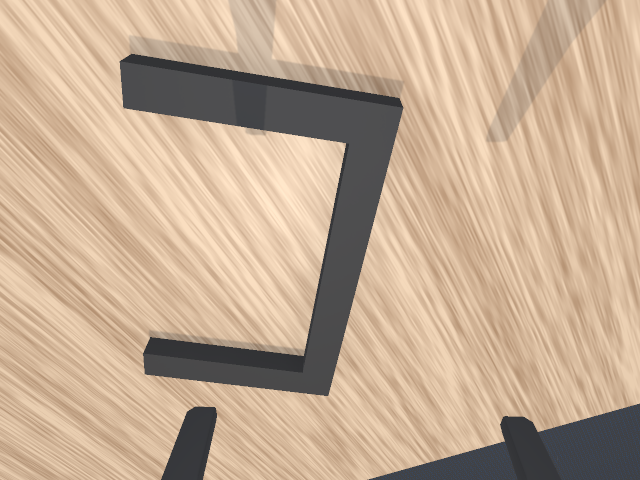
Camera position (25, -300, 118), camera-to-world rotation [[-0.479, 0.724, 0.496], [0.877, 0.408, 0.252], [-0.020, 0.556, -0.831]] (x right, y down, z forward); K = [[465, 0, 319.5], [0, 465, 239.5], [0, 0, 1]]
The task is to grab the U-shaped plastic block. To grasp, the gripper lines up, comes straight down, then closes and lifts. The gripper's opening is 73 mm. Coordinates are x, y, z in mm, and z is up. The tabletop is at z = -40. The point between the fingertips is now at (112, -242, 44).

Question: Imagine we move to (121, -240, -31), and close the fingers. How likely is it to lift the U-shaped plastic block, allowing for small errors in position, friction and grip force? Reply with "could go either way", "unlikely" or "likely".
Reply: could go either way

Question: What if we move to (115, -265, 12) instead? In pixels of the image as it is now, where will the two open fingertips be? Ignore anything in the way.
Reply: (165, 302) and (404, 309)
